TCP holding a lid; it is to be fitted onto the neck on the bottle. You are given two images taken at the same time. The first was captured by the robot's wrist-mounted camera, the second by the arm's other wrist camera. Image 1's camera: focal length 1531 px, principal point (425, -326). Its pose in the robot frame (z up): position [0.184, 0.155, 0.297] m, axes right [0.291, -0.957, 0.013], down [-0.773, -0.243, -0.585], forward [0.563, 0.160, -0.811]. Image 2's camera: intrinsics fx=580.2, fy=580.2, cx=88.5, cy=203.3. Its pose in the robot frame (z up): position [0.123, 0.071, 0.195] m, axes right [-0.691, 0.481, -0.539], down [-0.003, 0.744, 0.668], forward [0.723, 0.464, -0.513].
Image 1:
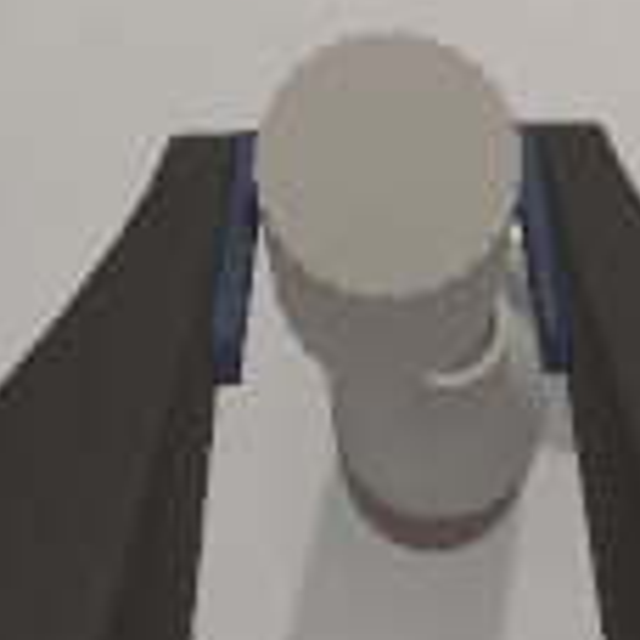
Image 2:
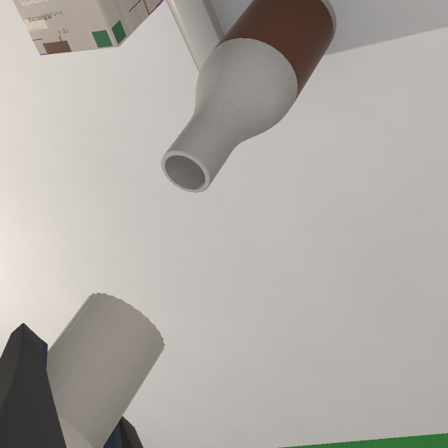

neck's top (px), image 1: (445, 318)
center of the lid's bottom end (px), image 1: (387, 265)
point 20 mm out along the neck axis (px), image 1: (449, 278)
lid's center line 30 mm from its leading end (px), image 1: (388, 162)
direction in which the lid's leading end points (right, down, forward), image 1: [-0.02, 0.60, 0.80]
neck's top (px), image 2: (184, 172)
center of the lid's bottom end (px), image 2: (125, 323)
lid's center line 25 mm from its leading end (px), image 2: (70, 403)
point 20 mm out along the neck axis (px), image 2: (154, 215)
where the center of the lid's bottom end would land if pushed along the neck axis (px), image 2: (216, 183)
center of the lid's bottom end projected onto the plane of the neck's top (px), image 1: (390, 382)
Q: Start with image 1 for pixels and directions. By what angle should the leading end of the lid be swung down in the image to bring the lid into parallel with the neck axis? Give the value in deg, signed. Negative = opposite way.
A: -1.3
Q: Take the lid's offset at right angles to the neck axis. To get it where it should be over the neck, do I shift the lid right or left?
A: right
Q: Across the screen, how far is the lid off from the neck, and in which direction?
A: 7.4 mm to the left
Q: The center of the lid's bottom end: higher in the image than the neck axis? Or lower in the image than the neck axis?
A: lower
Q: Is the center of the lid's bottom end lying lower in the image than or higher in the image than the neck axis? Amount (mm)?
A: lower, 8.1 mm
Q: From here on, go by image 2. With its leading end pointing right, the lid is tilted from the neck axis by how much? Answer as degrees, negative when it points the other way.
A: 1.0
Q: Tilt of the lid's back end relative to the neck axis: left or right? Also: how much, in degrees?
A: left, 1.0 deg
